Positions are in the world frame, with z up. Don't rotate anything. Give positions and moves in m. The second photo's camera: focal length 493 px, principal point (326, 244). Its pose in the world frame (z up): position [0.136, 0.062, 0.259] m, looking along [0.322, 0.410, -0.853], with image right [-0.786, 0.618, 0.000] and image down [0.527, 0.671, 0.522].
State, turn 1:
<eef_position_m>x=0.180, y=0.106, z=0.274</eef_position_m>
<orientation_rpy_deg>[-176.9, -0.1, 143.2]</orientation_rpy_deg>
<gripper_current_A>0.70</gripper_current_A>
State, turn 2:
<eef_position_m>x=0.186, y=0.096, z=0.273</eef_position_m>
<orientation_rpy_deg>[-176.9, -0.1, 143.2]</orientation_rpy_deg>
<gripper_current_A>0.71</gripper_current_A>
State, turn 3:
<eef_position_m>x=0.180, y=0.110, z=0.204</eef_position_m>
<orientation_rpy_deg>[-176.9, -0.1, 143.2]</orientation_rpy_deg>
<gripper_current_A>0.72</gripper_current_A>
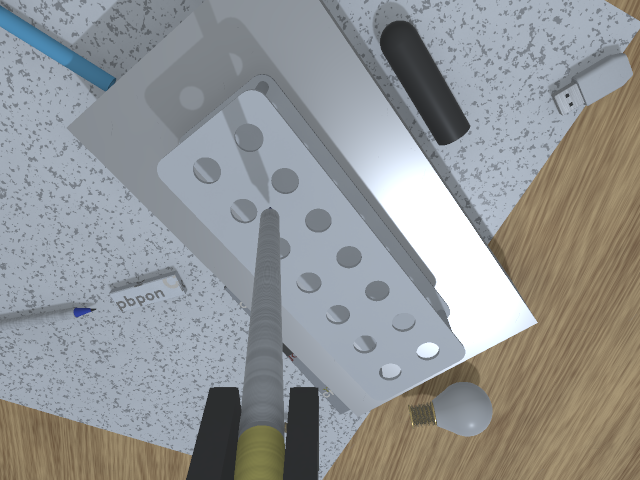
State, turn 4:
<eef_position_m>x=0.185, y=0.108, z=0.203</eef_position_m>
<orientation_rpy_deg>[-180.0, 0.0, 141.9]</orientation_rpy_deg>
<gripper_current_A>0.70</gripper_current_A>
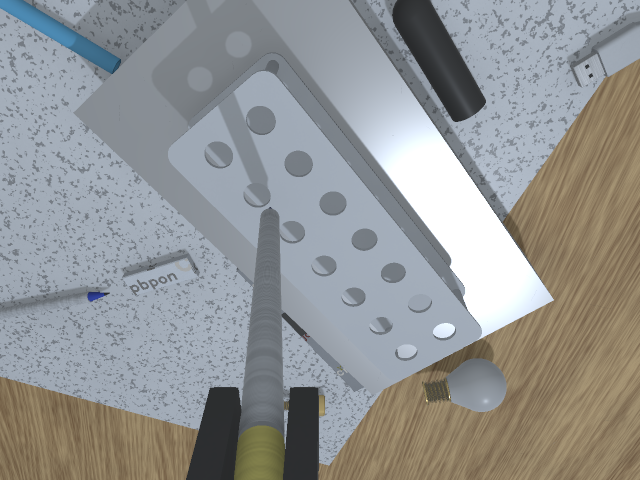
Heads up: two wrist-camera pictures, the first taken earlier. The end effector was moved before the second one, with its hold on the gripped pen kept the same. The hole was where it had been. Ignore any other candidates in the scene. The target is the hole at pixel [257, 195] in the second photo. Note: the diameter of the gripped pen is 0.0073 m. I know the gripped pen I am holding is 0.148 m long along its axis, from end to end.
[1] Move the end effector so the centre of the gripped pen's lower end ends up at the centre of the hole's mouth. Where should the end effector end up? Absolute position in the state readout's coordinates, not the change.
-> x=0.186, y=0.101, z=0.201
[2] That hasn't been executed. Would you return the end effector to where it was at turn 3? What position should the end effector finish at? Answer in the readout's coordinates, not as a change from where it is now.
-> x=0.180, y=0.110, z=0.204
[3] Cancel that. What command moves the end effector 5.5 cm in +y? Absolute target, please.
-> x=0.185, y=0.163, z=0.203
